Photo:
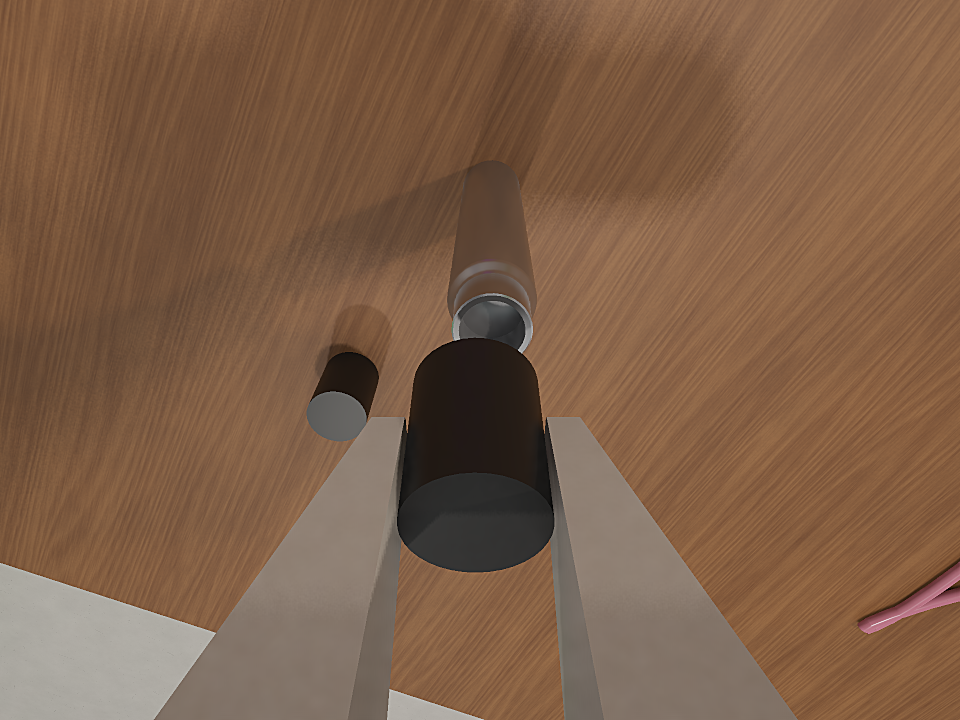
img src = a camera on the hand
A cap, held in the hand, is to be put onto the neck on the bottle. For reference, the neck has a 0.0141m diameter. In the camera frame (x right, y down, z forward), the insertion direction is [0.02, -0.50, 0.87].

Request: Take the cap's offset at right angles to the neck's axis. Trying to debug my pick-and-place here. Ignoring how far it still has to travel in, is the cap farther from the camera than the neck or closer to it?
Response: Farther

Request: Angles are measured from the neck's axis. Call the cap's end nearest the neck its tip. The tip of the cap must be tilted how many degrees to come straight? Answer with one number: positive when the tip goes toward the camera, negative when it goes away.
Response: -8°

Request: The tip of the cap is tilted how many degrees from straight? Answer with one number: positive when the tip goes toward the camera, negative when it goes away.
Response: +8°

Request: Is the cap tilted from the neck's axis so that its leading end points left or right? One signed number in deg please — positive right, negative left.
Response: -1
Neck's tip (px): (492, 331)
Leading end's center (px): (475, 387)
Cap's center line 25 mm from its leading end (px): (475, 517)
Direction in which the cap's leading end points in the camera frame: [0.00, -0.62, 0.79]
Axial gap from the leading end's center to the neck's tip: 15.2 mm
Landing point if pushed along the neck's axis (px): (477, 341)
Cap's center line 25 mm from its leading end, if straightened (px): (471, 495)
